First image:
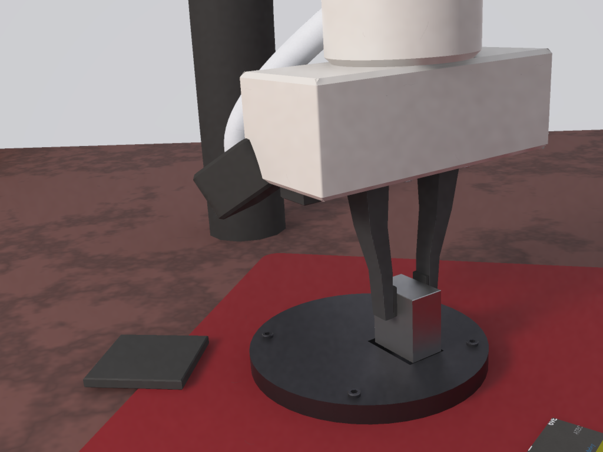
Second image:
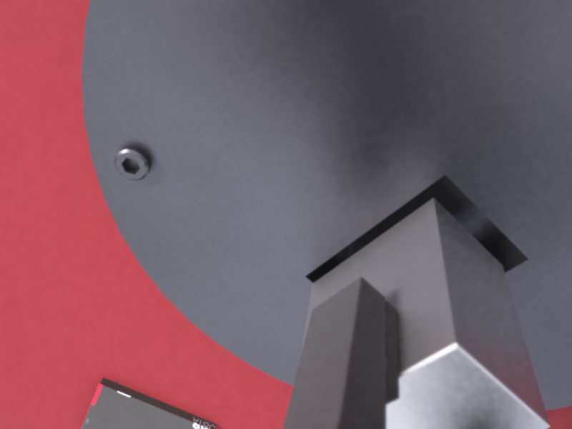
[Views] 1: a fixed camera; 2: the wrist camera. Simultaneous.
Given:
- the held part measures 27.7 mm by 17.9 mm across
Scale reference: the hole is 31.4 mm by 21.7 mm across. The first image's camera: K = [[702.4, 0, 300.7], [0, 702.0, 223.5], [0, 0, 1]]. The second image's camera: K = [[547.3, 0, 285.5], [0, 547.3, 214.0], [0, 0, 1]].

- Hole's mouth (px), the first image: (404, 345)
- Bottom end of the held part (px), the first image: (407, 346)
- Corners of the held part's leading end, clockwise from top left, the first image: (375, 342), (402, 331), (441, 351), (413, 363)
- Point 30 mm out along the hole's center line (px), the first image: (404, 289)
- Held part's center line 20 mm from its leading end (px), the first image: (406, 309)
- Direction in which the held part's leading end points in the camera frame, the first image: [0.06, 0.95, 0.30]
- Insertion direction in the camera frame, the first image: [0.06, 0.95, 0.30]
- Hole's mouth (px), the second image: (411, 268)
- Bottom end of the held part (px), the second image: (403, 274)
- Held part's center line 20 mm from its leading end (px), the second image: (407, 360)
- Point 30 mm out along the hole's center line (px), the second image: (422, 413)
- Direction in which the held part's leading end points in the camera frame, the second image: [0.14, -0.54, 0.83]
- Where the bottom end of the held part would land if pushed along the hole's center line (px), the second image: (403, 273)
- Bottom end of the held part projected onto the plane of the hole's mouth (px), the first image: (407, 347)
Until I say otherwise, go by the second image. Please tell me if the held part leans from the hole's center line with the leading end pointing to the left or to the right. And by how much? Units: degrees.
0.0°
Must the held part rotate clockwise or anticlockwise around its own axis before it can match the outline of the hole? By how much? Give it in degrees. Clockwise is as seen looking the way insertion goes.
0.0°
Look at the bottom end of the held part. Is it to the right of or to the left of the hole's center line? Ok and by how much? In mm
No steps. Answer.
1.5 mm left
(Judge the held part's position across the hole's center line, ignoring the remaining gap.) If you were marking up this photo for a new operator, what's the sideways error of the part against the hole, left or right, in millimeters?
Left, 1.5 mm
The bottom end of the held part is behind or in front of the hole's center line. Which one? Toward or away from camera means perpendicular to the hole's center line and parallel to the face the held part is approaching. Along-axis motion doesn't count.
Behind
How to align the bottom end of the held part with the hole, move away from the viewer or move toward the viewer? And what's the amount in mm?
1.1 mm toward
